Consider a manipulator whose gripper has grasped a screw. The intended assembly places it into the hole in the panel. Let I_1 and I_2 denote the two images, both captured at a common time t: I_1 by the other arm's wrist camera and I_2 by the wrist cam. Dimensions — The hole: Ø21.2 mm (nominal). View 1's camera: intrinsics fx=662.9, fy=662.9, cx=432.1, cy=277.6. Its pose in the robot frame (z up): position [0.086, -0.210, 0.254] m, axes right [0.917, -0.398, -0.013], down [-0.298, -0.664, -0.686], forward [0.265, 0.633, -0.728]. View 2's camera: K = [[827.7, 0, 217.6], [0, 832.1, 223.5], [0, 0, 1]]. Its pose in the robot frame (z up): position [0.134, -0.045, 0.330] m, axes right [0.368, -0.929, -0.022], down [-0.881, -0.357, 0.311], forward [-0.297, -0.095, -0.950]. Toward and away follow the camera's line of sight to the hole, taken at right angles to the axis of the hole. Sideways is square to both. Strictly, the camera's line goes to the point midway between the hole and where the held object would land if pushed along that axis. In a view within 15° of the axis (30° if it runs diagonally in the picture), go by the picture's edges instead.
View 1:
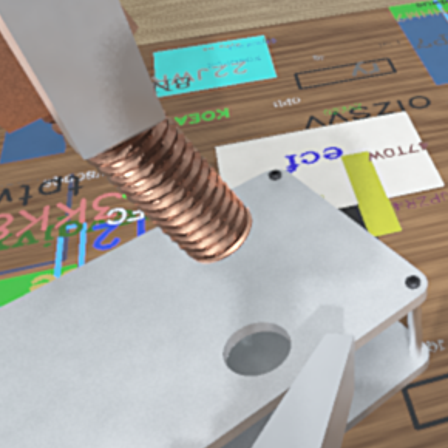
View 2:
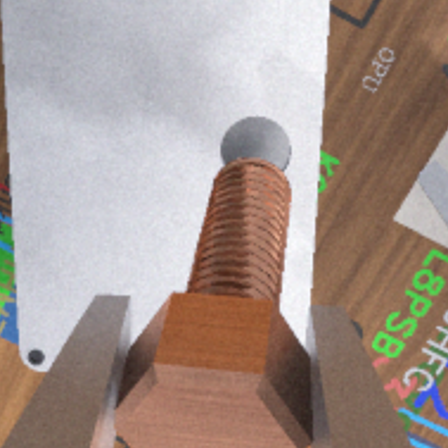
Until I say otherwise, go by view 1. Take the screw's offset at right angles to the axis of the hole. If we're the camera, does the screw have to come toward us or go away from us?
toward us
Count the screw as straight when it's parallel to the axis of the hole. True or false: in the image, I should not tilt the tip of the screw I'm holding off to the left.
False
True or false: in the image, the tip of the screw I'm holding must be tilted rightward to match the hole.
False
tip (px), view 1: (220, 234)
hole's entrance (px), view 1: (257, 348)
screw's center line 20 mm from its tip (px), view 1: (173, 184)
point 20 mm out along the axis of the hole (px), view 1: (243, 306)
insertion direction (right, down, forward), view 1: [0.01, 0.69, 0.73]
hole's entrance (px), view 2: (255, 151)
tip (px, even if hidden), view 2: (252, 190)
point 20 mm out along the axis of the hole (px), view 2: (257, 168)
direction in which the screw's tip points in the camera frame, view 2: [0.13, -0.59, 0.79]
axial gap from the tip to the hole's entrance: 46.4 mm
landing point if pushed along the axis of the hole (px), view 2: (249, 147)
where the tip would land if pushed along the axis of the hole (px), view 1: (257, 342)
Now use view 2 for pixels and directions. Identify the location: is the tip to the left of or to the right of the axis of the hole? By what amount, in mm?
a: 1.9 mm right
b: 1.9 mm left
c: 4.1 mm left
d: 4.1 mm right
b
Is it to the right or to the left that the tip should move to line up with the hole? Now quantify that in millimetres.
1.9 mm right
